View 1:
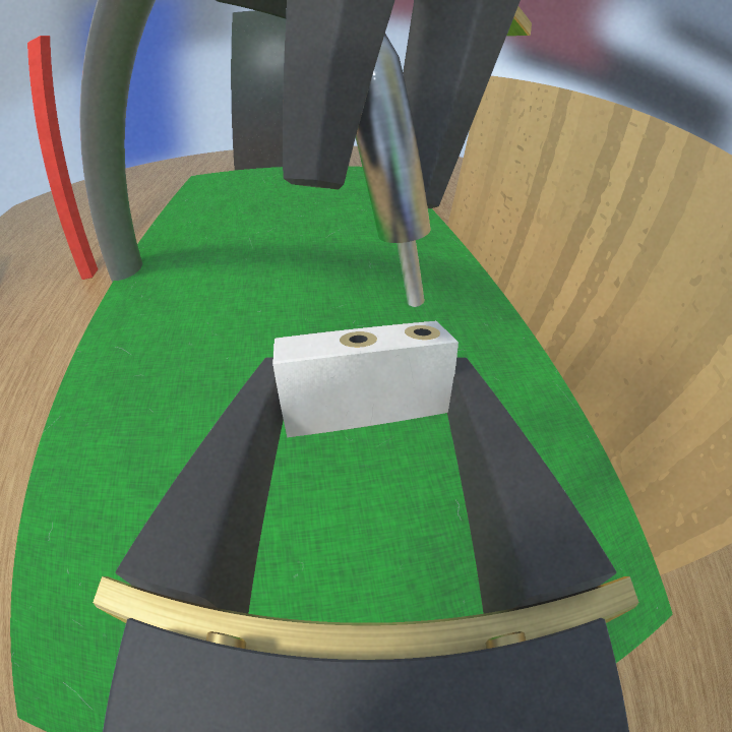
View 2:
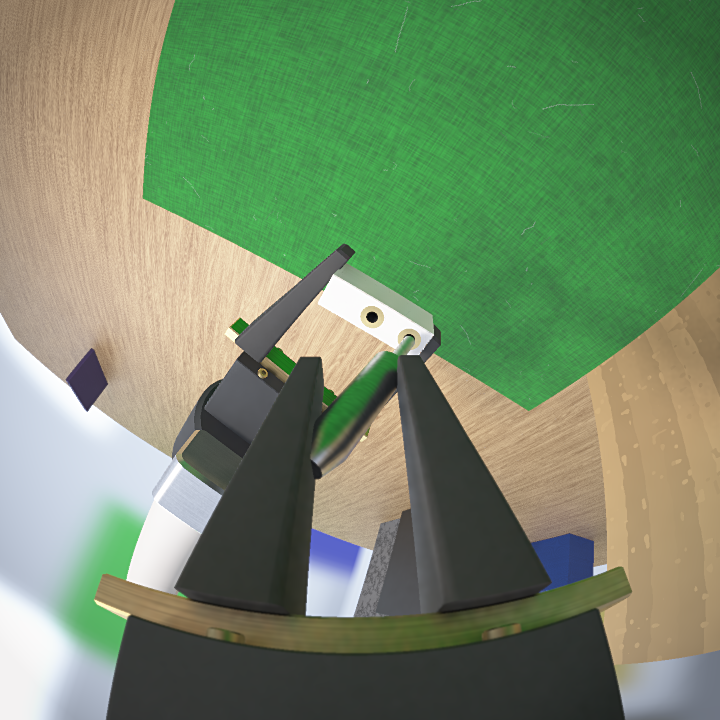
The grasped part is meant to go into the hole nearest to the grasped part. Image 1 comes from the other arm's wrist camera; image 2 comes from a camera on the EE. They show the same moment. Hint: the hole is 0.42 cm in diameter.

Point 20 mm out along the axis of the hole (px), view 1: [425, 246]
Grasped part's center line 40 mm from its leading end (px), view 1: [383, 126]
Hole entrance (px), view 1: [422, 332]
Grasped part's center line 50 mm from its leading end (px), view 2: [331, 438]
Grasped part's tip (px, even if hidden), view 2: [410, 340]
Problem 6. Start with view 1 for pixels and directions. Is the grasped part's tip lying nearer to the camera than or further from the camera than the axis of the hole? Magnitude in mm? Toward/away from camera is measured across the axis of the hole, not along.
Further, 1.9 mm
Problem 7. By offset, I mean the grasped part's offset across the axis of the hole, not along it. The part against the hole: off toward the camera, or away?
away
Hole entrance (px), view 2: [409, 339]
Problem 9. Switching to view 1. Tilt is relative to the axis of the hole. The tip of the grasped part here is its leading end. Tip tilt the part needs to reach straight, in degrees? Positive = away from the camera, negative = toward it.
-16°
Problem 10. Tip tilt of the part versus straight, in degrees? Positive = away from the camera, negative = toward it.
+16°
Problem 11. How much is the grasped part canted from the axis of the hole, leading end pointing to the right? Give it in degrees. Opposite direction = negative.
9
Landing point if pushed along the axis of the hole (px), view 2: [410, 332]
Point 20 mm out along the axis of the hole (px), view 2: [407, 367]
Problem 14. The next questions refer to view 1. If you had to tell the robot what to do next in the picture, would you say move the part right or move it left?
I'd say move it right.
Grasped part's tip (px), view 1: [416, 303]
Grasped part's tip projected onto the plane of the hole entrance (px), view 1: [415, 328]
